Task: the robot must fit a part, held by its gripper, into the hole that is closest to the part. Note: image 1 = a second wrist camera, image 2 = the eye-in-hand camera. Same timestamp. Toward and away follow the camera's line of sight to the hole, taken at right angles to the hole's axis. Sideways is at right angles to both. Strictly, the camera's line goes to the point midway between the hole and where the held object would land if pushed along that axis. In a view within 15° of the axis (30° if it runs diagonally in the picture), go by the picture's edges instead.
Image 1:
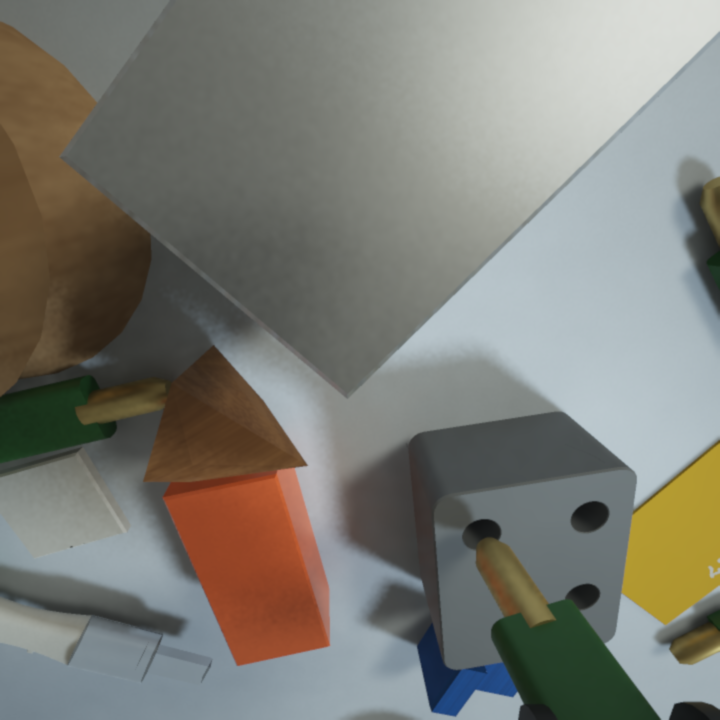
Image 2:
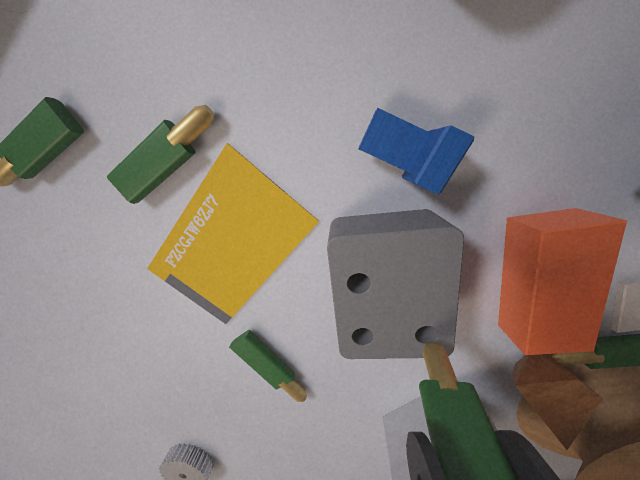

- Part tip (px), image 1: (486, 546)
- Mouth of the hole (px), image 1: (481, 535)
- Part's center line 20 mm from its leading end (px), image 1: (539, 631)
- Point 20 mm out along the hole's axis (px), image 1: (519, 614)
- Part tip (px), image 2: (432, 346)
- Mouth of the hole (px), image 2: (426, 335)
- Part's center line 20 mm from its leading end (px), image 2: (448, 394)
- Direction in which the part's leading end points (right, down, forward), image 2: [0.20, -0.33, 0.92]
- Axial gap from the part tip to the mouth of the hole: 5 mm
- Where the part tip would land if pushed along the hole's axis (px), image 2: (428, 337)
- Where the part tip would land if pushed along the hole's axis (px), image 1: (479, 531)
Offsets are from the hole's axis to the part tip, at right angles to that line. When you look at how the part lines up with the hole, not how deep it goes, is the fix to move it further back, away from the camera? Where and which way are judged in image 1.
Yes
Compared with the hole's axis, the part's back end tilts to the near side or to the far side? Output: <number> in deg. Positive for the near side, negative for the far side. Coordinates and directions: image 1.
-3
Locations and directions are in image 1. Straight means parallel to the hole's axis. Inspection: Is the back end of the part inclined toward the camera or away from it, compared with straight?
The back end is inclined 3° away from the camera.
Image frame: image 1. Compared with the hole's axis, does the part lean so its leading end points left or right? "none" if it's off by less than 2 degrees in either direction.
Left
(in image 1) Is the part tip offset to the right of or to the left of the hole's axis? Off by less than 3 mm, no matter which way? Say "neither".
neither
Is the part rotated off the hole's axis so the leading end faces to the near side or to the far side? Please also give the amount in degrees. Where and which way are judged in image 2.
3 degrees to the far side
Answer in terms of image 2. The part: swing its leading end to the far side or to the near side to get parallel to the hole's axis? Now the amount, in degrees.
3 degrees to the near side
